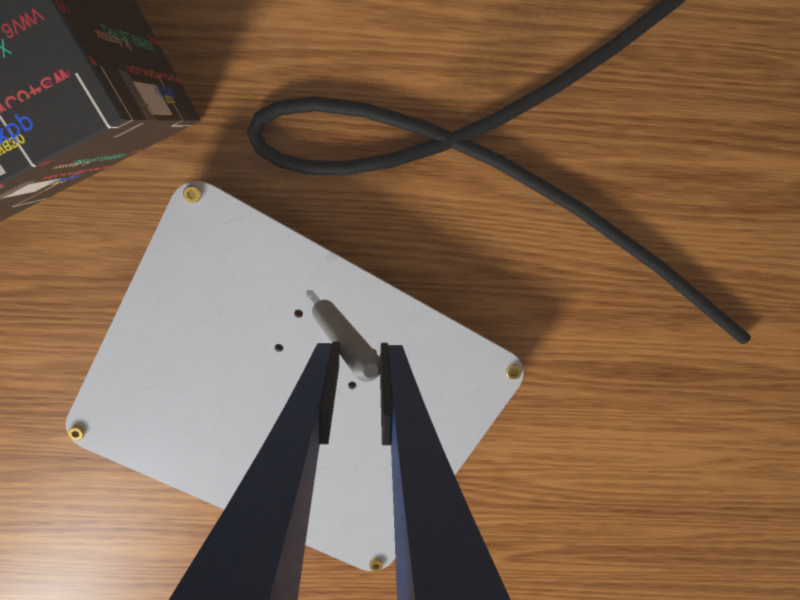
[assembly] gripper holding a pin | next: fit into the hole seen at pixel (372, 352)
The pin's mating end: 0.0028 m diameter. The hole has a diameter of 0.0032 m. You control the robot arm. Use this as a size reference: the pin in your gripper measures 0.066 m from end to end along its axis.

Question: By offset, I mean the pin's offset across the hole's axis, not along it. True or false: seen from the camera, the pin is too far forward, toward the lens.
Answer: True

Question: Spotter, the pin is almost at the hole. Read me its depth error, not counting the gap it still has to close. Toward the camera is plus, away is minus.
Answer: +21.4 mm

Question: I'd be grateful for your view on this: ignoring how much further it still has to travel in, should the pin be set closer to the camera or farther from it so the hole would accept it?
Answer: farther

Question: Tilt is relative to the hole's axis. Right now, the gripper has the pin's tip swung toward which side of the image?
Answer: Left

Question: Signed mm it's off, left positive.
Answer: 25.5 mm

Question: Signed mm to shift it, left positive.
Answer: -25.5 mm

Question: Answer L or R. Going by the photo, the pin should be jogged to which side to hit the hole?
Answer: R
